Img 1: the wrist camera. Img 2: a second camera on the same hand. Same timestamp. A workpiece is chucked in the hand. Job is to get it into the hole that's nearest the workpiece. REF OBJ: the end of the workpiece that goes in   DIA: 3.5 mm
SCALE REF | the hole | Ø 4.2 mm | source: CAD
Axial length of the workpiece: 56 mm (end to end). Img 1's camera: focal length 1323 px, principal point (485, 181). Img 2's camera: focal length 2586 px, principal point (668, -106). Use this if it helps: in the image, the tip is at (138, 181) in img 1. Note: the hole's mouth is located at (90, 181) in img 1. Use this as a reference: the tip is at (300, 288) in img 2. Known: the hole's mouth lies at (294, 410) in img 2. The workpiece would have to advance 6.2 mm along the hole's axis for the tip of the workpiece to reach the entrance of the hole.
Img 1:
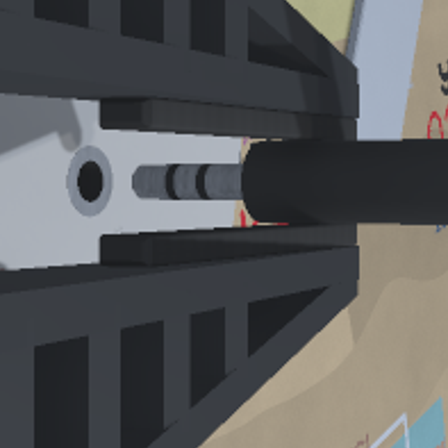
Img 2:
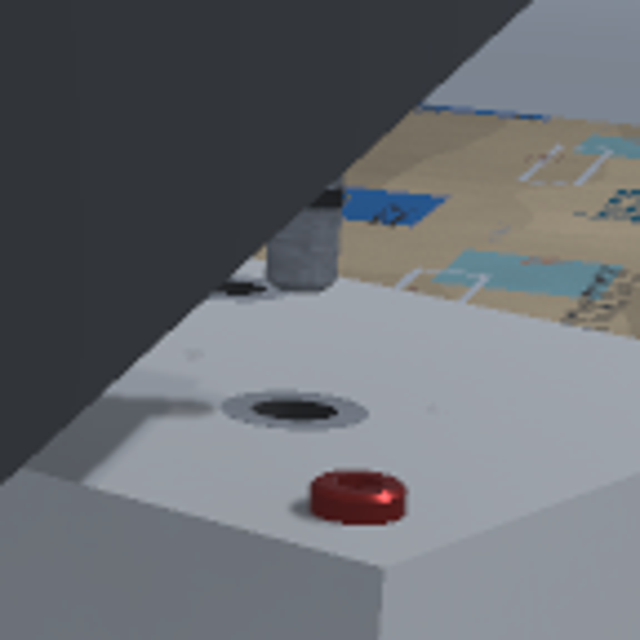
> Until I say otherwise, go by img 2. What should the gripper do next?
It's lined up and straight, so guide it straight in.
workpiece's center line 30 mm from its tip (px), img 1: (414, 181)
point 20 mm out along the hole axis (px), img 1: (261, 182)
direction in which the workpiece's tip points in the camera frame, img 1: [-0.94, 0.00, 0.34]
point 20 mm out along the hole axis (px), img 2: (326, 8)
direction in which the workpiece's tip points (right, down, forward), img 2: [-0.08, 1.00, 0.03]
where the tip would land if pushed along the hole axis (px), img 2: (290, 412)
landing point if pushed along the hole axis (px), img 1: (87, 181)

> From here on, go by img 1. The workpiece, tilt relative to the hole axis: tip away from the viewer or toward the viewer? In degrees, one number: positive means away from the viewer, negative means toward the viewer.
-1

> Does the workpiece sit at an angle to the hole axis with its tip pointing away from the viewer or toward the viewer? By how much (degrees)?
toward, 1°
